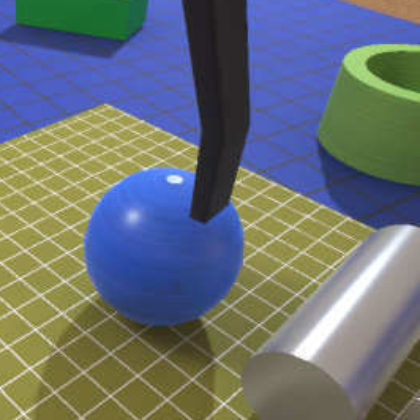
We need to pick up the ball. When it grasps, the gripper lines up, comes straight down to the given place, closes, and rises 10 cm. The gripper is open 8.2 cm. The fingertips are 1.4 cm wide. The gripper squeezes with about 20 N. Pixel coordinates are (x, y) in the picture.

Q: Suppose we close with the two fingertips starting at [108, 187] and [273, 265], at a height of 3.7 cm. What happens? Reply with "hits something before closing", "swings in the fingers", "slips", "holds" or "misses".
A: holds
